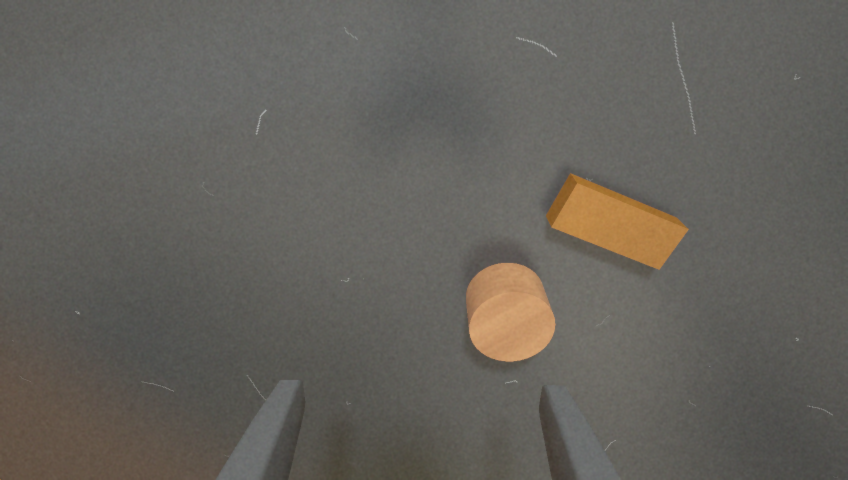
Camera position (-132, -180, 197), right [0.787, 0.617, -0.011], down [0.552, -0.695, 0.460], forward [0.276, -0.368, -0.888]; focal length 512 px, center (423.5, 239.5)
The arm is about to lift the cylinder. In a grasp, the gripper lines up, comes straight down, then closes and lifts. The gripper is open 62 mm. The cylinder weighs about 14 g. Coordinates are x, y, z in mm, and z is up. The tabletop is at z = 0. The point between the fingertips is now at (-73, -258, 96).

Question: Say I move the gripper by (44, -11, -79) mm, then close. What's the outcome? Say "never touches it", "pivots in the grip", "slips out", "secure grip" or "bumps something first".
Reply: secure grip

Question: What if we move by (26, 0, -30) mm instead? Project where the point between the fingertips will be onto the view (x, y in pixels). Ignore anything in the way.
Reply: (486, 366)

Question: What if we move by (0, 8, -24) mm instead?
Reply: (440, 320)

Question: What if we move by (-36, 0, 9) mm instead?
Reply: (297, 349)

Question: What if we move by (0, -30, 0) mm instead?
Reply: (356, 456)
